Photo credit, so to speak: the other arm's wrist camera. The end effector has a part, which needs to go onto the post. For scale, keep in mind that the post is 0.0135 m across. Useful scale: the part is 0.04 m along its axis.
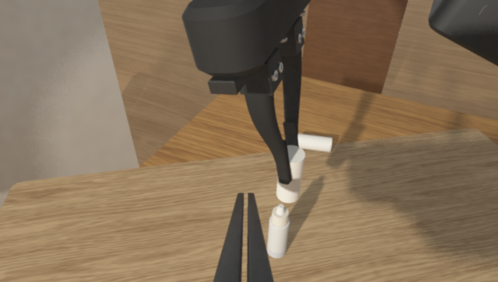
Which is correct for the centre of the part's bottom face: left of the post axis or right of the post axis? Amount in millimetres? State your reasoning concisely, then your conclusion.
Lower end at [287, 194], post at [281, 205]
Gap along the axis ≈ 11.2 mm
Pushed straight on, it lands at [286, 204]
Its miss has a component of 5.3 px right
Scale that way ≈ 1.36 px/mm
Offset = 5.3 / 1.36 = 3.9 mm
Answer: Right, 3.9 mm
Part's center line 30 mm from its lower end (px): [291, 164]
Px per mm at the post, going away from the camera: 1.0
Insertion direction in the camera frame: [-0.01, 0.79, 0.62]
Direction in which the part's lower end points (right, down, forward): [0.01, 0.76, 0.65]
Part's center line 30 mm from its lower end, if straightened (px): [291, 163]
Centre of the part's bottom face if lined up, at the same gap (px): [282, 195]
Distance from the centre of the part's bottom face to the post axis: 4.4 mm
